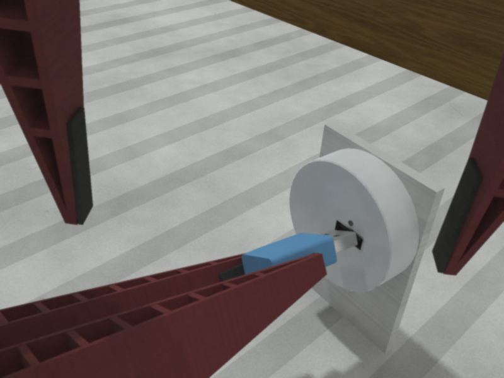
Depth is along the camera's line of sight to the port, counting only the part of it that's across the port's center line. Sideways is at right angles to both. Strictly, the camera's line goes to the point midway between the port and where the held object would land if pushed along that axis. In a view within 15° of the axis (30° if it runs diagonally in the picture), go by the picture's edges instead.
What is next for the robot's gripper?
Tilt the held USB connector's tail end 5° toward the bottom of the picture and 3° further from the camera, pivoting on its tip. Turn it 32° clockwise, as seen from its tail end. Then slide it straight in.
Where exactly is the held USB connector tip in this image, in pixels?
[344, 237]
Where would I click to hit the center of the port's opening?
[348, 234]
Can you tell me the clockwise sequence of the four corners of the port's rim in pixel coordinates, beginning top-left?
[336, 219], [363, 239], [360, 250], [334, 230]
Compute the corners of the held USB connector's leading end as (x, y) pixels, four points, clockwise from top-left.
[331, 229], [355, 231], [358, 244], [333, 242]
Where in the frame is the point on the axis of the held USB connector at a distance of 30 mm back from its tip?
[276, 263]
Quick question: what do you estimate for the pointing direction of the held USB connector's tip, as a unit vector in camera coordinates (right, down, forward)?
[0.81, -0.22, 0.55]
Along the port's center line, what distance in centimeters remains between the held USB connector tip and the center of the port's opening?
0.19 cm
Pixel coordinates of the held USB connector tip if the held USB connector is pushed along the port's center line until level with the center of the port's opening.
[348, 235]
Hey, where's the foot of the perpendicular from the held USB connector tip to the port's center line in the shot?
[344, 236]
